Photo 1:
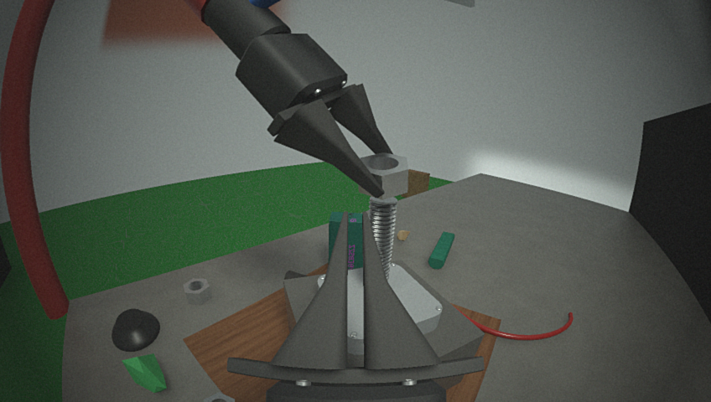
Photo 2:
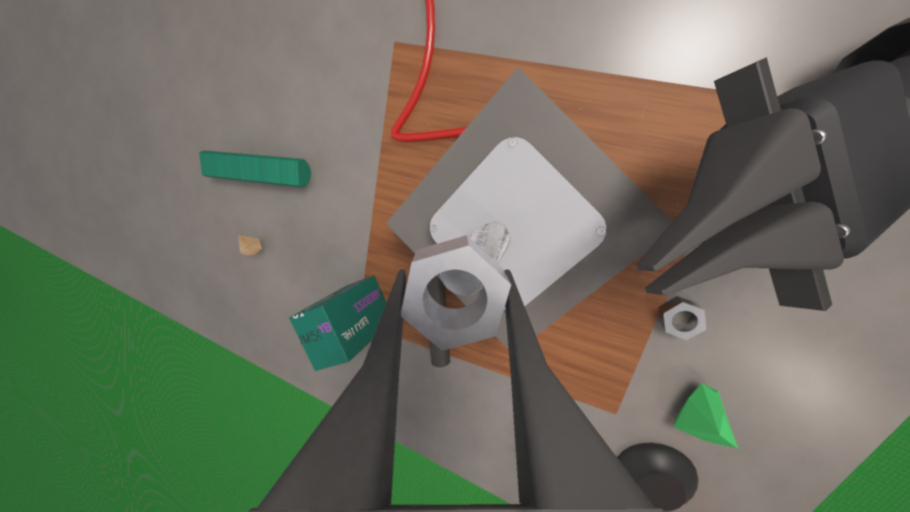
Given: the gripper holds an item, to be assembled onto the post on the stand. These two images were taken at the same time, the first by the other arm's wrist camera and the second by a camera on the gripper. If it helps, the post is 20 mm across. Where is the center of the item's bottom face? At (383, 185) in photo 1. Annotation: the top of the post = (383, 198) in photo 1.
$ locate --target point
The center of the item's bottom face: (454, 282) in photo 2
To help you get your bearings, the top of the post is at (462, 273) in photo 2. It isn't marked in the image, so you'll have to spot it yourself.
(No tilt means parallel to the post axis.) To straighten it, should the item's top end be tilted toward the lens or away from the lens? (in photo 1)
Away from the lens, 16 degrees.

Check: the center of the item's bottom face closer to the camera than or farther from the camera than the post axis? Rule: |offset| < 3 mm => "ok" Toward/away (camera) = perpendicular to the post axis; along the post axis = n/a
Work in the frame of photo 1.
ok
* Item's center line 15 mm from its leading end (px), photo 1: (383, 165)
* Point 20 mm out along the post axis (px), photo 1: (386, 170)
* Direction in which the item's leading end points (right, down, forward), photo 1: [0.07, 0.84, 0.54]
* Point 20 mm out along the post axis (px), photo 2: (447, 290)
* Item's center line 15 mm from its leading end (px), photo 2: (455, 298)
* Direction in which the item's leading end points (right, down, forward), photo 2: [-0.01, -0.26, 0.97]
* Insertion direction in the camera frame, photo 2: [0.28, -0.24, 0.93]
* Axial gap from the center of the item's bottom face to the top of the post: 8.8 mm
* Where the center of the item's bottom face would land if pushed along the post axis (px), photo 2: (461, 275)
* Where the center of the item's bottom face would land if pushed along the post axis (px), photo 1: (382, 198)
